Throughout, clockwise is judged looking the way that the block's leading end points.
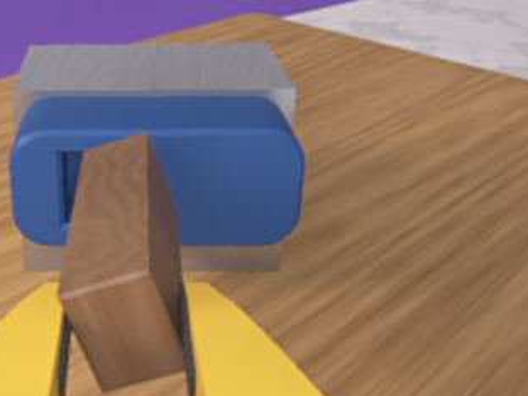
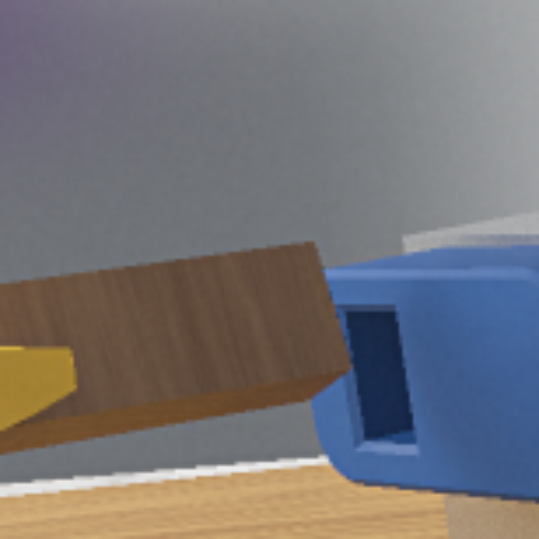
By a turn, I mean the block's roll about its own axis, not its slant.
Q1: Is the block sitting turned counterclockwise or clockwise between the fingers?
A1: counterclockwise
